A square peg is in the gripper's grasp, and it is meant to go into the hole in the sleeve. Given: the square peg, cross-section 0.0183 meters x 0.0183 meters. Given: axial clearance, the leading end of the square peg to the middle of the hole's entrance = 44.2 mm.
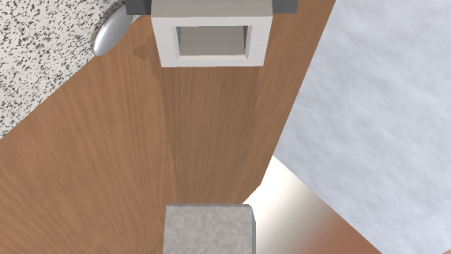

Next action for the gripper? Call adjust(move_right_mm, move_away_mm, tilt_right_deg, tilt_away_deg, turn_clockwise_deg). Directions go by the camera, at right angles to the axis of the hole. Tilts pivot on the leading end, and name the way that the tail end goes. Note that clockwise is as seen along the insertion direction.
adjust(0.0, 3.5, 2, 2, 7)
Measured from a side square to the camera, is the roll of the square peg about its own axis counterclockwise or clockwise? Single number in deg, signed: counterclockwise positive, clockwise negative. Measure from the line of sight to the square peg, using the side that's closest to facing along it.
7
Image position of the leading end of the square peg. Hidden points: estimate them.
(213, 211)
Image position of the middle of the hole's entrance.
(212, 44)
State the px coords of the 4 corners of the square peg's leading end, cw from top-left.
(170, 203), (248, 204), (252, 218), (183, 217)
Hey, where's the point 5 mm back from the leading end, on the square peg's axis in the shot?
(212, 234)
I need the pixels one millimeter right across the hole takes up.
3.7
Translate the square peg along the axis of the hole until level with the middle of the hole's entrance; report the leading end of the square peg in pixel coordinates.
(211, 38)
